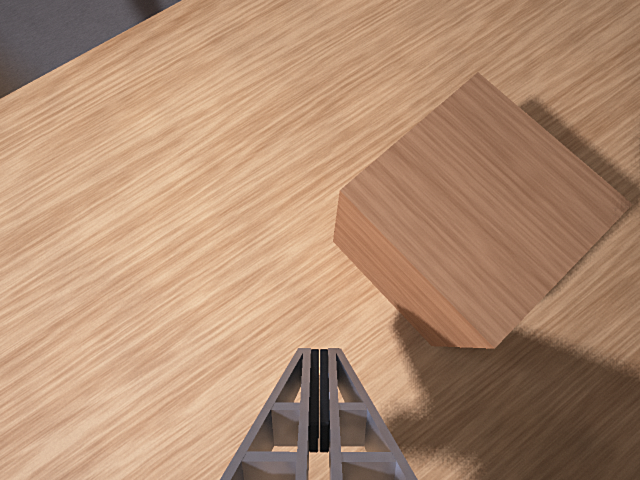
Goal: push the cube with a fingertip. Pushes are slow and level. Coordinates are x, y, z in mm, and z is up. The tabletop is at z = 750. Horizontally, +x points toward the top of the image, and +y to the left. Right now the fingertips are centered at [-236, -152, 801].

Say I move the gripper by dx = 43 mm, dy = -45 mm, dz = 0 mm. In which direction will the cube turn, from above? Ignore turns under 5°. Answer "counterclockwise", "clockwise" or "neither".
neither

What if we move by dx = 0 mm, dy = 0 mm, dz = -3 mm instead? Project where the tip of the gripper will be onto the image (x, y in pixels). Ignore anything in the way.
[319, 361]

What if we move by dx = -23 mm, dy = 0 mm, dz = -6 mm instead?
[319, 443]
